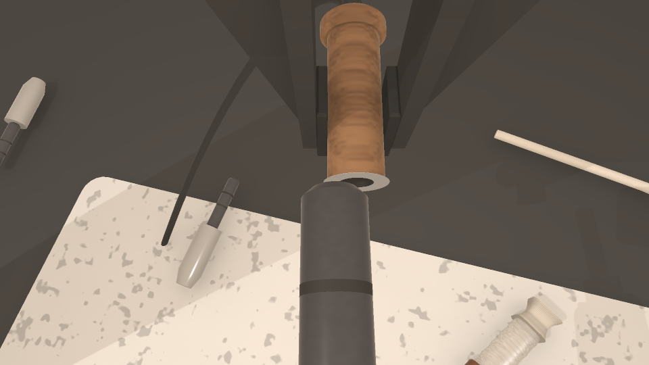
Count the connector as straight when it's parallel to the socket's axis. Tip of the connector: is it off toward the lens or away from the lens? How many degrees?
Away from the lens, 6°
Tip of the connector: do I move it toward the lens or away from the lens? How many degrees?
Toward the lens, 6°
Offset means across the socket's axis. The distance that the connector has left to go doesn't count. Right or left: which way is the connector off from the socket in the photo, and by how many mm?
Left, 3 mm
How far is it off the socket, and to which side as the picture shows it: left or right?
3 mm to the left
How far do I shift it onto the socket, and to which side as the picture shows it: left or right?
3 mm to the right
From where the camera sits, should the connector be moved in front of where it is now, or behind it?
behind
